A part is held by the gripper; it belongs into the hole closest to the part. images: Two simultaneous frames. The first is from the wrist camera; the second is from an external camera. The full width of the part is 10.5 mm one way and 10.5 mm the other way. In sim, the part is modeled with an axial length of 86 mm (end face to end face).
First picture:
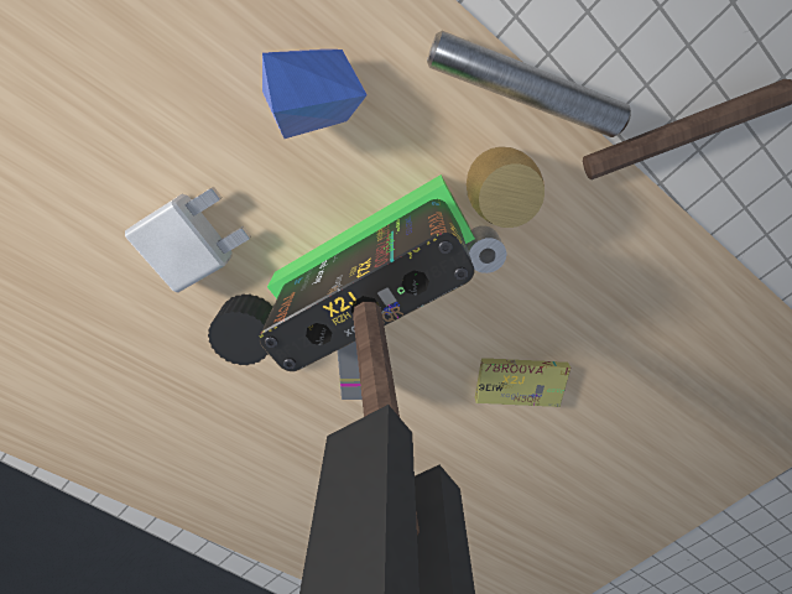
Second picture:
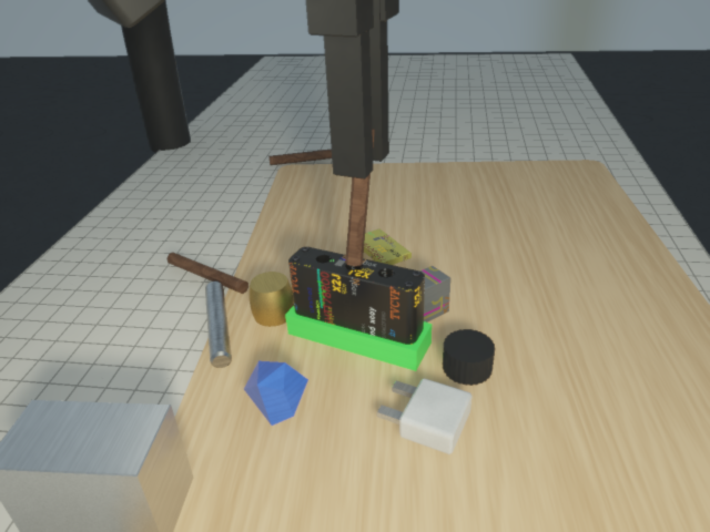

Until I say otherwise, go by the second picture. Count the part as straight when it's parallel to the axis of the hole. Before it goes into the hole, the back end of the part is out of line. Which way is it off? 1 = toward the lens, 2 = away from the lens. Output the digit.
2
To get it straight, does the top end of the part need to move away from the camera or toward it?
Toward
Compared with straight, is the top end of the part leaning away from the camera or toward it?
Away
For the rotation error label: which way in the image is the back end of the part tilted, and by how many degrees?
Right, 7°
